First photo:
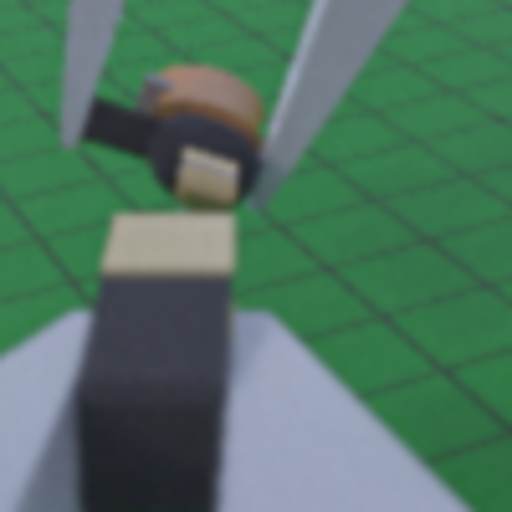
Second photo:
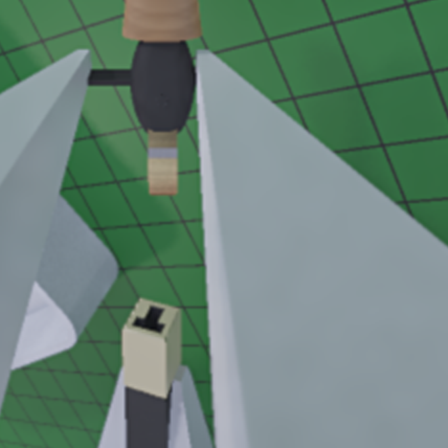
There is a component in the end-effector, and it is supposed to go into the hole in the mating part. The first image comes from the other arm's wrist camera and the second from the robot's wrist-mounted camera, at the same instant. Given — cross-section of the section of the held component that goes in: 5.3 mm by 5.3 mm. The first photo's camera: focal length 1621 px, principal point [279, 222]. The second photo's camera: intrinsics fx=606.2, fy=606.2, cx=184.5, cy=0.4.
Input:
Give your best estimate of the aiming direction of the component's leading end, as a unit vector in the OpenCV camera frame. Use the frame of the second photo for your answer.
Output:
[0.00, 0.96, 0.26]
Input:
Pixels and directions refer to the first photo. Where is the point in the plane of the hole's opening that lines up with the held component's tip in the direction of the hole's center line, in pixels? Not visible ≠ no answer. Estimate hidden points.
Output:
[190, 317]
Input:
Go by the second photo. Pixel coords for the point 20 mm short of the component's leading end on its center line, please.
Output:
[162, 94]
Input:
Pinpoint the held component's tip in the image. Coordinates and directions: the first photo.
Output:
[199, 218]
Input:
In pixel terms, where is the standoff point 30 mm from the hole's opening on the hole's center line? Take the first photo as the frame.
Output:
[188, 169]
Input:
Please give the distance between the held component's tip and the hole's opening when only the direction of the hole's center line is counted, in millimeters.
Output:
27.2
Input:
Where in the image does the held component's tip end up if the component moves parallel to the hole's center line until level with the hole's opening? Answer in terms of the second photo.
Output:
[164, 304]
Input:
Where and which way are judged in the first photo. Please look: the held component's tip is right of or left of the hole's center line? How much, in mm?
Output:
1.5 mm right
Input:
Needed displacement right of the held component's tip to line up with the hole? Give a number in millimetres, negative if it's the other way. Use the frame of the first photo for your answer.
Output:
-1.5
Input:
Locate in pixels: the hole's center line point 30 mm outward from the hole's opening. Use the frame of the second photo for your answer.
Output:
[150, 186]
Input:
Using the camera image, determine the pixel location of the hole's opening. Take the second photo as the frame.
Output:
[152, 318]
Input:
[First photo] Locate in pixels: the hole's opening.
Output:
[176, 267]
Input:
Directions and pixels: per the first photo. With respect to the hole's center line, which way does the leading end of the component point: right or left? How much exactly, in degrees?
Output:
0 deg
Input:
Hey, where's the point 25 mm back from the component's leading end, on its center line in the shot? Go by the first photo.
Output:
[204, 153]
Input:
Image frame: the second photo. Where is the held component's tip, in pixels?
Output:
[163, 188]
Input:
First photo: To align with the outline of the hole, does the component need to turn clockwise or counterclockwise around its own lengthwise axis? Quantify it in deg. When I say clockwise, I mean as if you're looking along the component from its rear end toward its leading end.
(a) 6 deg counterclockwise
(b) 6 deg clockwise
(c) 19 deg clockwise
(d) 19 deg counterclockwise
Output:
c
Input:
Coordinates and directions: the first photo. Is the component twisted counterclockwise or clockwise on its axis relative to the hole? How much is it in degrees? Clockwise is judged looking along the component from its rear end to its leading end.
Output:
19 deg counterclockwise
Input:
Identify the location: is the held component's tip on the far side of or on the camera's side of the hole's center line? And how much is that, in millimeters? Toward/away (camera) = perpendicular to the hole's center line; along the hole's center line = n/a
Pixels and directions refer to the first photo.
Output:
4.0 mm to the far side
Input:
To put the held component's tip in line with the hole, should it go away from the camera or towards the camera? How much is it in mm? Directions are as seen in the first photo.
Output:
4.0 mm towards
